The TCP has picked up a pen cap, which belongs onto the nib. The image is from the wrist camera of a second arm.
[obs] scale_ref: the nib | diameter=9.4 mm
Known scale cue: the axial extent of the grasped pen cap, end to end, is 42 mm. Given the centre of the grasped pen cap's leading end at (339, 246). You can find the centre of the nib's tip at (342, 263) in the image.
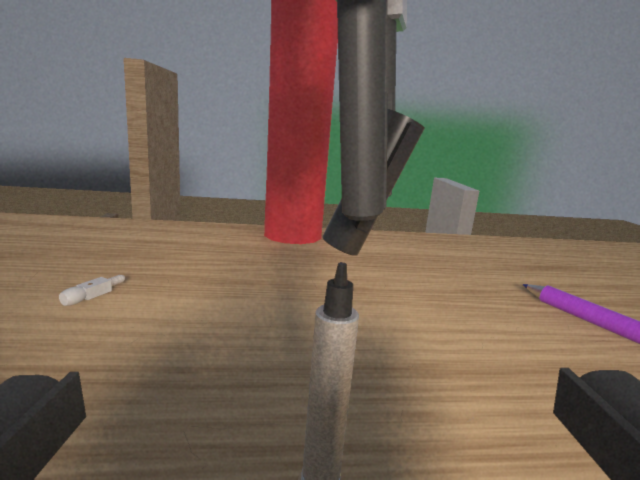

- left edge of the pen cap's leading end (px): (321, 237)
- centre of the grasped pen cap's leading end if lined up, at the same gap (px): (344, 246)
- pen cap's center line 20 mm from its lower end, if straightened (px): (346, 181)

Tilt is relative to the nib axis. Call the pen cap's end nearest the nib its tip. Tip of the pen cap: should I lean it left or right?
Right.

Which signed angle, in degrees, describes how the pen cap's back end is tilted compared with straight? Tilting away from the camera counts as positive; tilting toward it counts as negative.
+4°

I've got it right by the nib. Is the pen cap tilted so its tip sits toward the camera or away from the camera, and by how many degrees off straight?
Tip toward the camera, 4°

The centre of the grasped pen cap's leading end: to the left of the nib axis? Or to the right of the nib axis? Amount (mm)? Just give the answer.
1.3 mm left
